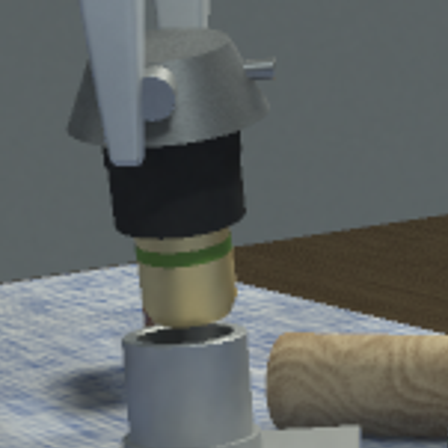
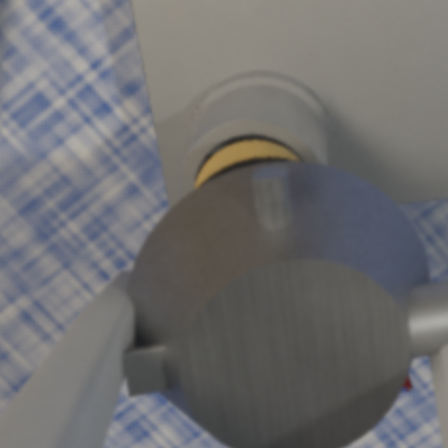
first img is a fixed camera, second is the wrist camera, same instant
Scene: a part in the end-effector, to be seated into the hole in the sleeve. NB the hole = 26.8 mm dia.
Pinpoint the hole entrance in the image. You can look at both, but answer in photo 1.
(184,333)
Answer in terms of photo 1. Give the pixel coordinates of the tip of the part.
(191,313)
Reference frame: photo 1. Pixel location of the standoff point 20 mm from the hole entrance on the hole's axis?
(179,262)
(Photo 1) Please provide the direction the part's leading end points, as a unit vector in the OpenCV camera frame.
[0.09, 0.93, 0.36]
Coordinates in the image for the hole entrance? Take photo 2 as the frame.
(253,190)
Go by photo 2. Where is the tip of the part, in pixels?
(251,189)
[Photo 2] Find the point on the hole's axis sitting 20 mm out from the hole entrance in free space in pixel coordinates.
(247,224)
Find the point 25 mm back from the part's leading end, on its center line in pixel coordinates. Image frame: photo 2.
(263,233)
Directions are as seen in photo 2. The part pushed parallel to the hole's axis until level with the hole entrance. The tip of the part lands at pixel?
(252,180)
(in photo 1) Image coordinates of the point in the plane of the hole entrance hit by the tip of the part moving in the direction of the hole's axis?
(193,333)
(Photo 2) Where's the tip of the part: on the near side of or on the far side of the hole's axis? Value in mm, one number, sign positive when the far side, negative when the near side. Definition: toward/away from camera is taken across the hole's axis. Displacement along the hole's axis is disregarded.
-2
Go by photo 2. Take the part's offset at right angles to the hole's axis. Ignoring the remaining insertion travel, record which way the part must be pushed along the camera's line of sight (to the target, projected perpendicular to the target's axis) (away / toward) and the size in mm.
Away, 2 mm
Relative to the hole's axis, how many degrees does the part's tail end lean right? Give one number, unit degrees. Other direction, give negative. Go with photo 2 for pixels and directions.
9.4
